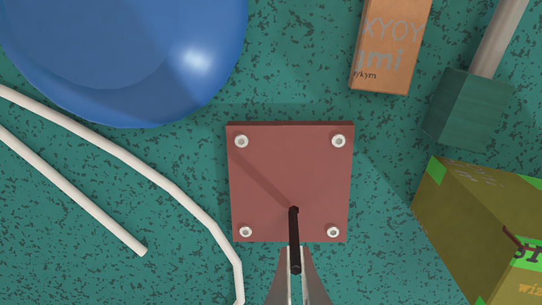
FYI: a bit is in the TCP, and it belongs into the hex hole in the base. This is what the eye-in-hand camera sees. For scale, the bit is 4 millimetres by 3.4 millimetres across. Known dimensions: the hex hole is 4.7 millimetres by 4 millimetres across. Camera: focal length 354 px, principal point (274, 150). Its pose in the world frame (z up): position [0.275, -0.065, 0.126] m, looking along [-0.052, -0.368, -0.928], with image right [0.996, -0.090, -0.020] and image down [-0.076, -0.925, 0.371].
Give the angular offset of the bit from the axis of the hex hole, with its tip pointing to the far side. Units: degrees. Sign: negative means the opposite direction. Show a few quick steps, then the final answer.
If it were straight, the bit would be seen about 32° from end-on
It's seen about 32° from end-on
Its rear end leans 32 - 32 = 0°
=> 0
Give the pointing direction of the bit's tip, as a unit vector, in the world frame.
[0.00, 0.01, -1.00]
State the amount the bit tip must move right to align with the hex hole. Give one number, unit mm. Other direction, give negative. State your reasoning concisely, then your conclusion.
Tip at (292, 212), hex hole at (293, 210)
Gap along the axis ≈ 2.2 mm
Pushed straight in, it lands at (292, 209)
Its miss has a component of 1.3 px left
Scale that way ≈ 2.56 px/mm
Offset = 1.3 / 2.56 = 0.5 mm
=> +0.5
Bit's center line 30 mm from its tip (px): (295, 265)
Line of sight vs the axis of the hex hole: 31 degrees
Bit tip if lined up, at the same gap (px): (294, 213)
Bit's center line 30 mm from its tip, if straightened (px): (295, 264)
